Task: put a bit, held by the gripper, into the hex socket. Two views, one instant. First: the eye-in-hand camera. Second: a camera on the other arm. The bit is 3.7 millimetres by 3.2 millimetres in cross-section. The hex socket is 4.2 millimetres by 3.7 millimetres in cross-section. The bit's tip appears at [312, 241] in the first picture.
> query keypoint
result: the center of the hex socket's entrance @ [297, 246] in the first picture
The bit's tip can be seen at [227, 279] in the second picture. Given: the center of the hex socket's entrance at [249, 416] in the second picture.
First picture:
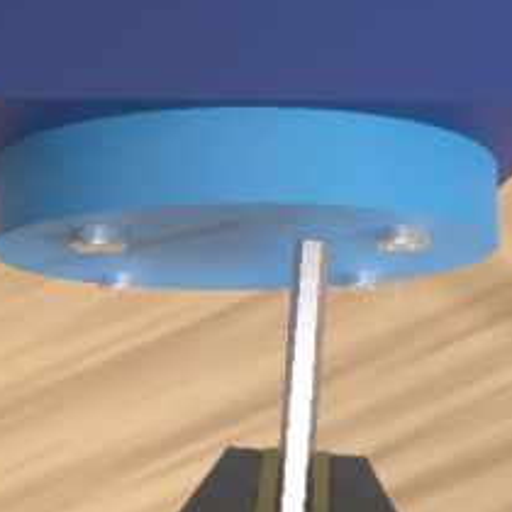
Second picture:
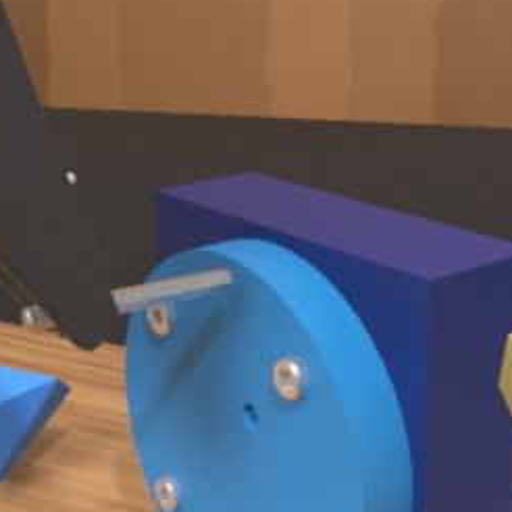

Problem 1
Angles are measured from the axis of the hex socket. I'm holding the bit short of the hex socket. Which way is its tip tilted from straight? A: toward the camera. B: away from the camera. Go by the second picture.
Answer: A

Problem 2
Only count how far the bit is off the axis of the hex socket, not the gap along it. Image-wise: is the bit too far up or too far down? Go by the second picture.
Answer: Too far up

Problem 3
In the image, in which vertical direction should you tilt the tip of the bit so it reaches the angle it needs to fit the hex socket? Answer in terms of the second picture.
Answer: Up

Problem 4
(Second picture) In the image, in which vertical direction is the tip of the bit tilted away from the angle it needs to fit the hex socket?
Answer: Down

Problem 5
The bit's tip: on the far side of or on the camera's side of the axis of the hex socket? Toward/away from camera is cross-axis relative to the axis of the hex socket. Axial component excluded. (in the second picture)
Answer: Camera's side
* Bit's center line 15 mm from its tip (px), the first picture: [301, 387]
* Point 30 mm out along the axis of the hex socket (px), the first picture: [302, 493]
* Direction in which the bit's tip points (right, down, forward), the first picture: [0.07, -0.99, 0.11]
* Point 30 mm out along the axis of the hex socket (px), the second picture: [85, 472]
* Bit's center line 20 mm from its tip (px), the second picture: [108, 303]
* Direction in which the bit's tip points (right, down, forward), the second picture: [0.87, -0.14, 0.47]
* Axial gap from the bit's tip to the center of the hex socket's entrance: 3.6 mm
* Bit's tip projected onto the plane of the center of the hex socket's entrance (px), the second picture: [246, 274]
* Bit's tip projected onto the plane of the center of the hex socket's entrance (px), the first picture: [311, 206]
